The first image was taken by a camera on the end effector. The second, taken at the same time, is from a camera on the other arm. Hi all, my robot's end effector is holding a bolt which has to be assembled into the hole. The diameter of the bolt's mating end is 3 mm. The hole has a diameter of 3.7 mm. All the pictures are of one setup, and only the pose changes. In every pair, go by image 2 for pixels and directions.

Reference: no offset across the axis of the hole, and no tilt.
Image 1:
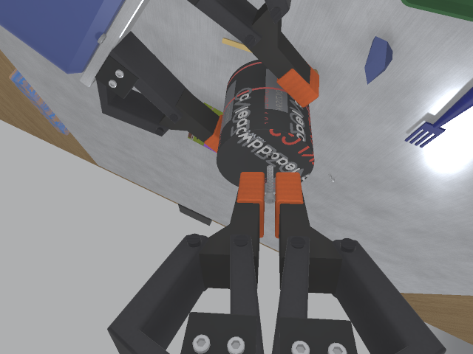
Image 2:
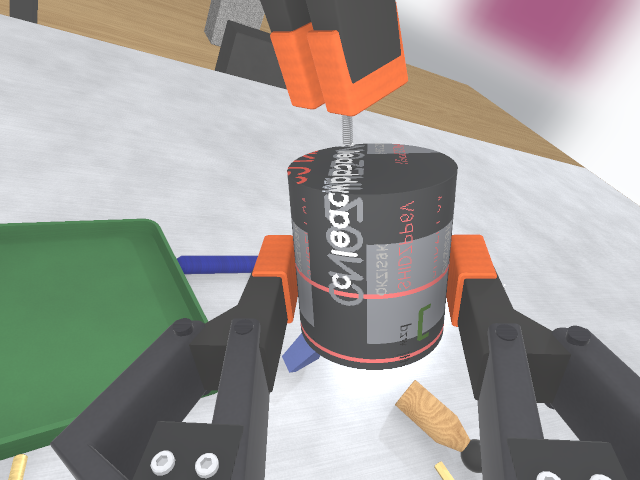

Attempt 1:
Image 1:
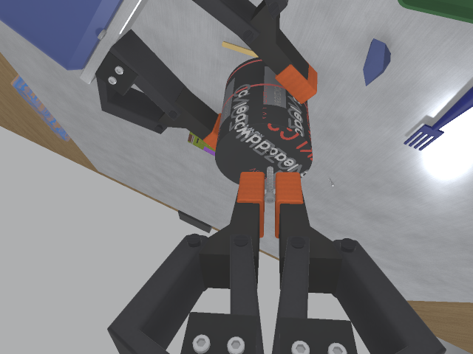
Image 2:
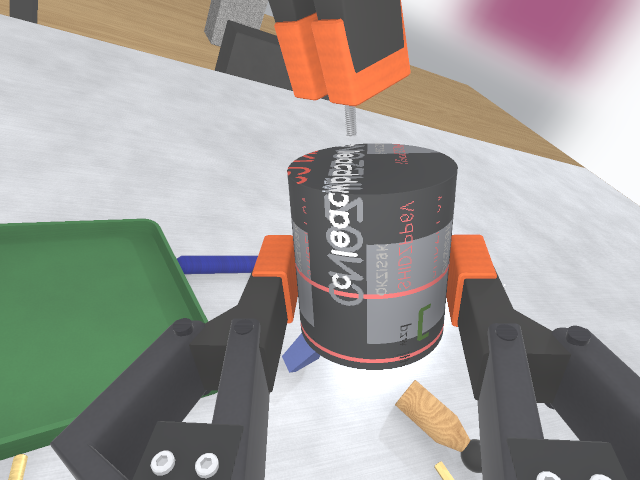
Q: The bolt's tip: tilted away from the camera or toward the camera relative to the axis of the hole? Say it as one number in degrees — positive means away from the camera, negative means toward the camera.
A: 2
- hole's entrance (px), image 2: (348, 167)

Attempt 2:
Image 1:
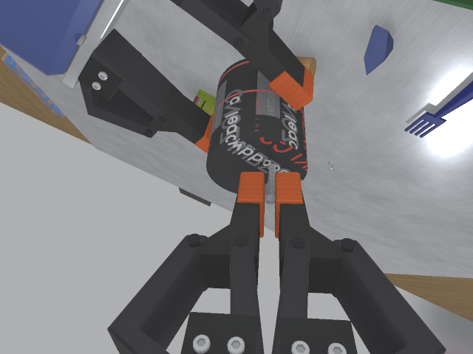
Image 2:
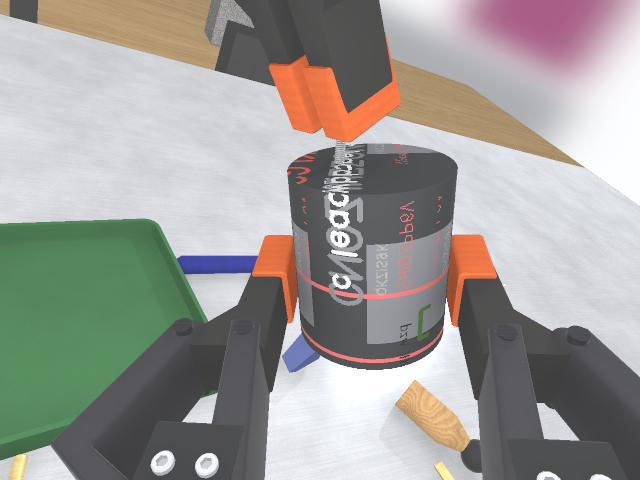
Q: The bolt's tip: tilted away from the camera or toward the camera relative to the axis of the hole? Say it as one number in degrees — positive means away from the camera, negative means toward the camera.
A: -1
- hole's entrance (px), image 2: (348, 167)

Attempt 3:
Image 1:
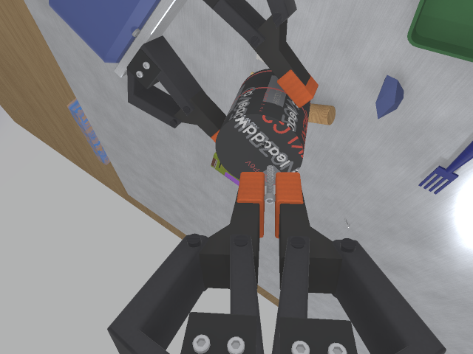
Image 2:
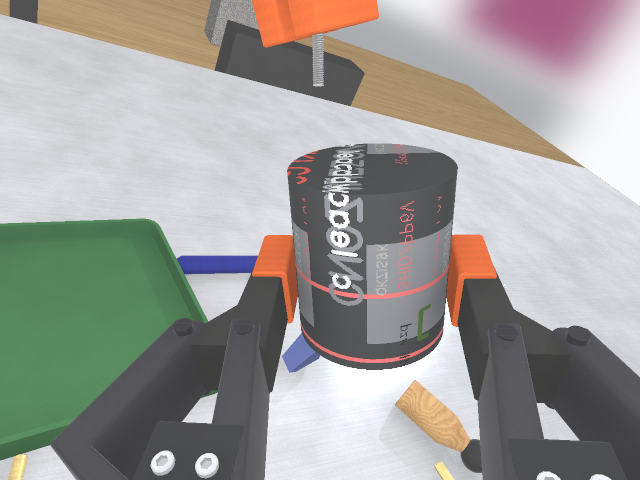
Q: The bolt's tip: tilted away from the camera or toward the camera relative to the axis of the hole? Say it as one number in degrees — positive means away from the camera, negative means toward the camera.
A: -13
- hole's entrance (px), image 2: (348, 167)

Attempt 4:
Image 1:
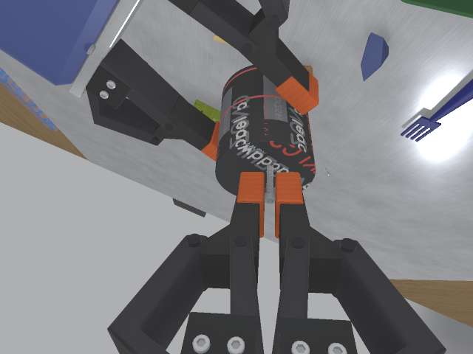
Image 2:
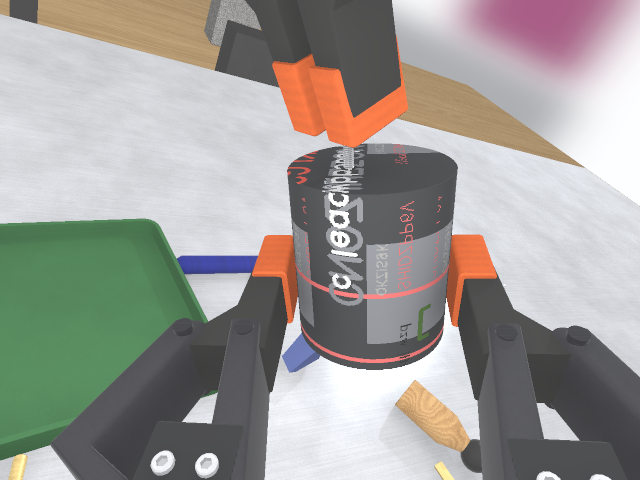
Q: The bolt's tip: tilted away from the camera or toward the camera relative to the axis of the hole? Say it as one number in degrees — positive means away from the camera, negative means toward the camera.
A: 3
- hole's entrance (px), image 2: (348, 167)

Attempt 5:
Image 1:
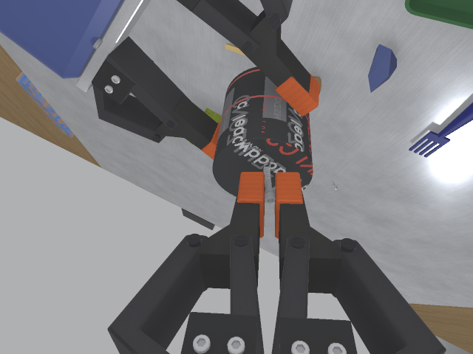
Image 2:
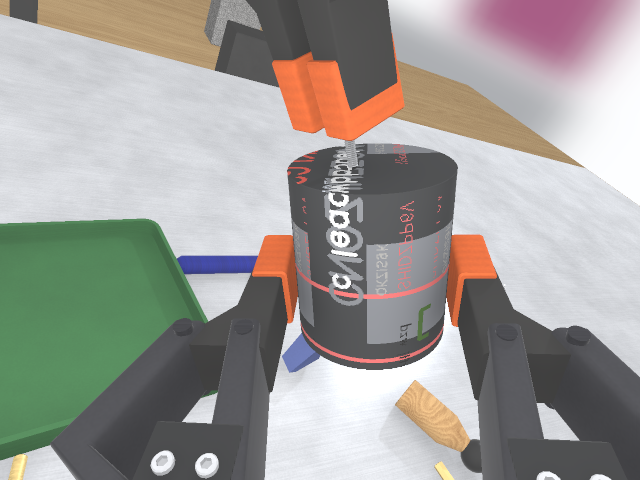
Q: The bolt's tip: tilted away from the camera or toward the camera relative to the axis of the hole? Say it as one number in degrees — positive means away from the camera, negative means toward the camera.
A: -3
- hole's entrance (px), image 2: (348, 167)
